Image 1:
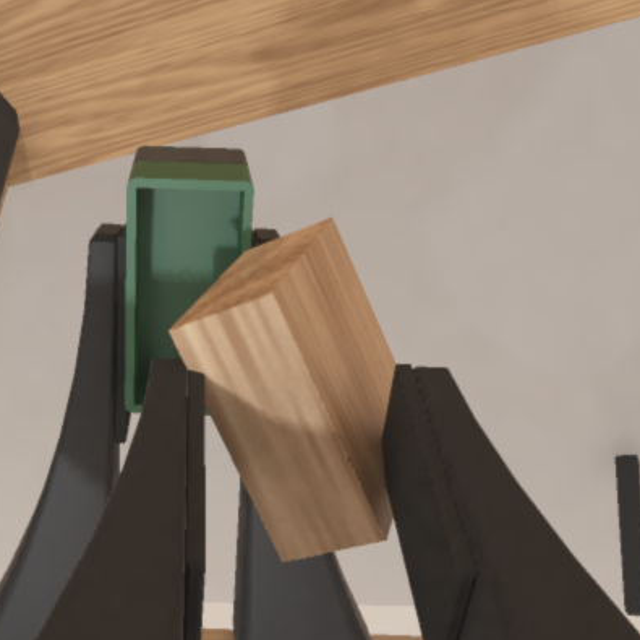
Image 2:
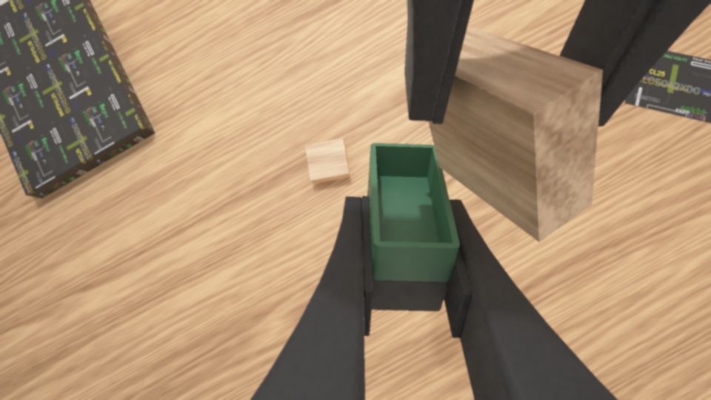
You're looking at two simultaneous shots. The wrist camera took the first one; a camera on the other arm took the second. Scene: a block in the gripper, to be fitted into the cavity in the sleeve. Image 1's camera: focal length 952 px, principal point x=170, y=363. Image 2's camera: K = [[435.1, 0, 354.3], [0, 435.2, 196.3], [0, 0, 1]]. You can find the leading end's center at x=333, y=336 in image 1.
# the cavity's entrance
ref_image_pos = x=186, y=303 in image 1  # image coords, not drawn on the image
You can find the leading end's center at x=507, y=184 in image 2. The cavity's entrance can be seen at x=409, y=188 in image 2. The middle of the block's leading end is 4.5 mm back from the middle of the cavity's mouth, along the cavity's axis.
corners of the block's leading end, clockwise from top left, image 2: x=439, y=167, x=482, y=139, x=591, y=205, x=539, y=242
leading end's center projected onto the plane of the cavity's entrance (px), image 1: x=329, y=325
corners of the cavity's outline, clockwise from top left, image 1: x=136, y=187, x=244, y=190, x=231, y=408, x=133, y=405
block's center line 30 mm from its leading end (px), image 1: x=281, y=430
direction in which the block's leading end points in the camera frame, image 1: [0.36, -0.40, 0.85]
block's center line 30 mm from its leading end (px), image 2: x=495, y=69

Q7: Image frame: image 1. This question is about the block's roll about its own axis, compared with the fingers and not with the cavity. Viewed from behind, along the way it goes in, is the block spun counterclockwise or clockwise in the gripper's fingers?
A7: counterclockwise

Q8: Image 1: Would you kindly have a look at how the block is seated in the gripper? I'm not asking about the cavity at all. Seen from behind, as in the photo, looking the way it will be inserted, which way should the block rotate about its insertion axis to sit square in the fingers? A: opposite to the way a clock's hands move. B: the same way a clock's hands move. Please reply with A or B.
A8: B
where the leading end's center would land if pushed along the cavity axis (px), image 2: x=502, y=198

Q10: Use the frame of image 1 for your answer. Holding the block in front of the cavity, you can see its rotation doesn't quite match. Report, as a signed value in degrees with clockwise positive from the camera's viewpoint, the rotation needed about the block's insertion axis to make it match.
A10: +28.9 degrees

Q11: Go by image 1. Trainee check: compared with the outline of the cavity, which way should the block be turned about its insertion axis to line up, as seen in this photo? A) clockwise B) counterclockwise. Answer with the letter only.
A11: A
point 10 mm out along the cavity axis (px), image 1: x=185, y=328
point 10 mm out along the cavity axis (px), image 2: x=414, y=155

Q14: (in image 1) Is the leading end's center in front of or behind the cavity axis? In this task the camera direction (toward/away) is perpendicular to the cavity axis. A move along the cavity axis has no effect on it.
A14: behind

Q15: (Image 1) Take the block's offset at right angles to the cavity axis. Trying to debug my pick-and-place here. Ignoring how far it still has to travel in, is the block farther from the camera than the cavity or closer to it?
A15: Farther
